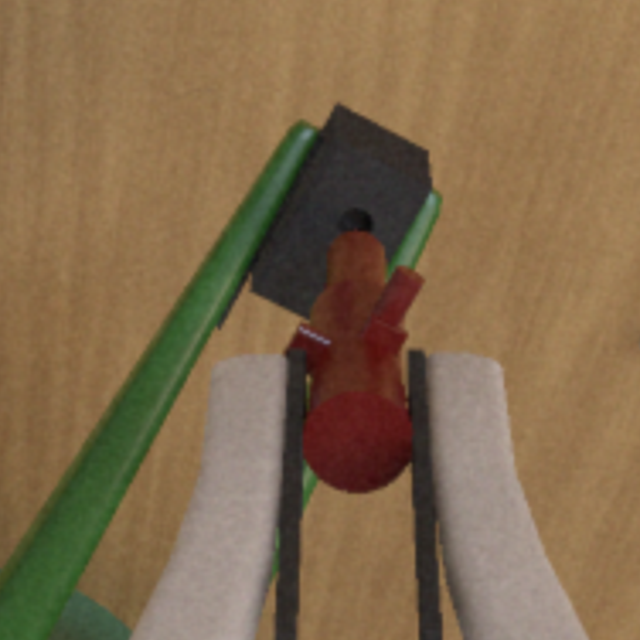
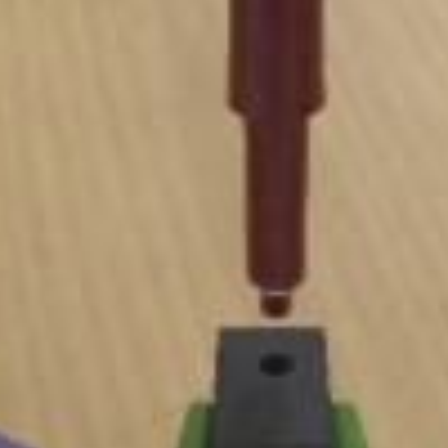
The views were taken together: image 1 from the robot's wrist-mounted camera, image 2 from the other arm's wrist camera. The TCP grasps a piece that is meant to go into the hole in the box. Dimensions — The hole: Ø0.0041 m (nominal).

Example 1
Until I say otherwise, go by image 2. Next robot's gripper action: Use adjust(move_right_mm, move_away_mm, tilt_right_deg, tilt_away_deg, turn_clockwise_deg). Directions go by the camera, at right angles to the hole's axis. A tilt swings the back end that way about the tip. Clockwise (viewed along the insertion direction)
adjust(0.0, -0.1, 0, 0, 0)
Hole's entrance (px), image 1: (355, 225)
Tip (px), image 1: (355, 245)
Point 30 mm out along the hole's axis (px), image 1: (355, 315)
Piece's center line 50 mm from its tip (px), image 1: (357, 426)
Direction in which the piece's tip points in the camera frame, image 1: [0.01, -0.30, 0.95]
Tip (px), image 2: (276, 309)
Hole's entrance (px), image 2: (276, 364)
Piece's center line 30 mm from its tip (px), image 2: (276, 50)
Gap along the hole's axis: 7.6 mm
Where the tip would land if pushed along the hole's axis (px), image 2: (276, 364)
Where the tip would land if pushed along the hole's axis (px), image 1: (356, 224)
